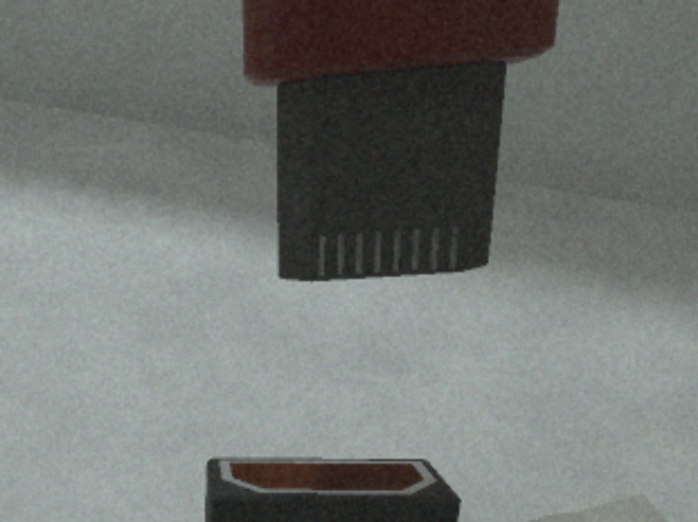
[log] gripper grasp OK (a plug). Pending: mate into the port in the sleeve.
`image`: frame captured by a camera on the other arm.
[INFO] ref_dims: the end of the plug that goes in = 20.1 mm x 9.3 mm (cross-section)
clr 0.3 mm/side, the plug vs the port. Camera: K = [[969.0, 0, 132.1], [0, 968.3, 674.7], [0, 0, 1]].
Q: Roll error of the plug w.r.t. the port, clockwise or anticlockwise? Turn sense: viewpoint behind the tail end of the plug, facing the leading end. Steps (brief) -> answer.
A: Across its leading end, its midline runs from (278, 278) to (486, 264)
Matched to the port, that would run from (278, 279) to (484, 263)
So it's rolled about 5° clockwise
So: Clockwise

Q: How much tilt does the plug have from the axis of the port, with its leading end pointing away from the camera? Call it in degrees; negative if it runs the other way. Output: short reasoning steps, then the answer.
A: If it were straight, the plug would be seen about 84° from end-on
It's seen about 83° from end-on
Its tail end leans 84 - 83 = 1° nearer to the camera, so its leading end points further from the camera
So: 1

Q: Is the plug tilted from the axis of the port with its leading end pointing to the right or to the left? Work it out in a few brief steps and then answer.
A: Leading end at (380, 271)
20 mm back along its center line: (391, 31)
If it were straight, that would be at (407, 30)
The difference has a component of 16.5 px to the left
At about 11.51 px/mm, that's 16.5 / 11.51 = 1.4 mm
Its tail end leans asin(1.4 / 20) = 4° that way, so its leading end points to the right
So: Right
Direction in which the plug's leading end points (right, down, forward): [0.07, 0.88, 0.48]
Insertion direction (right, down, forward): [0.00, 0.88, 0.48]
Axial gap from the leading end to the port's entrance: 20.9 mm
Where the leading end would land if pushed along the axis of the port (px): (357, 476)
